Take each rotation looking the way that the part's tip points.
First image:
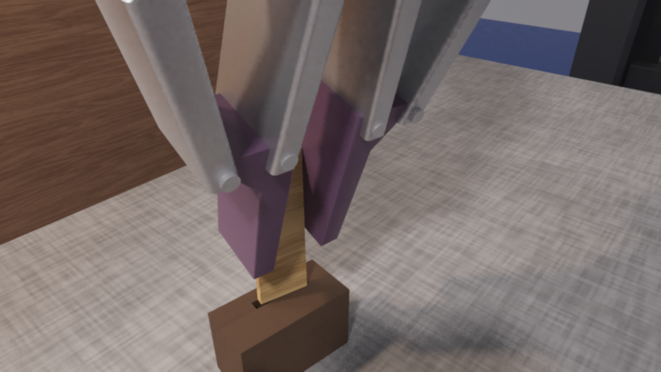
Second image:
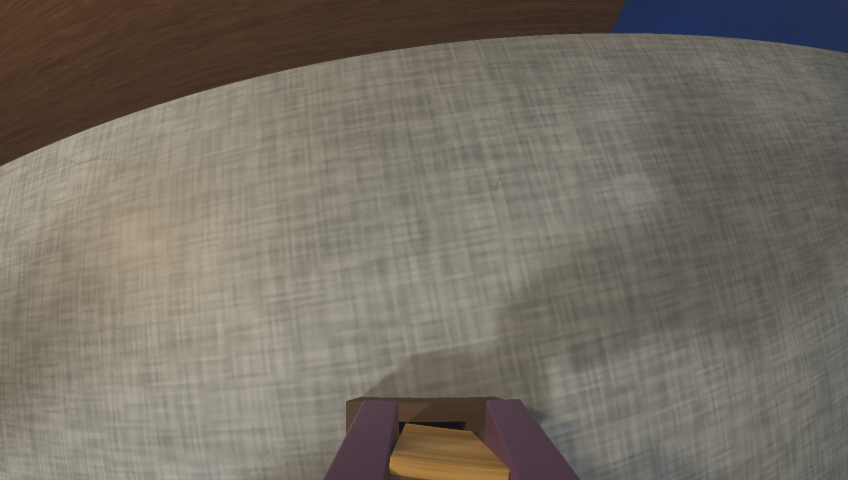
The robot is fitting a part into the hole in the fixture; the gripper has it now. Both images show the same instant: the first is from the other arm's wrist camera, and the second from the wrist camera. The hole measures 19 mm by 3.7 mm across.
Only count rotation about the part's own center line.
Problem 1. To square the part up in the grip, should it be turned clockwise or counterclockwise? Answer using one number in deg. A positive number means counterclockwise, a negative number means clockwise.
8

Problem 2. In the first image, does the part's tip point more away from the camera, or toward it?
away
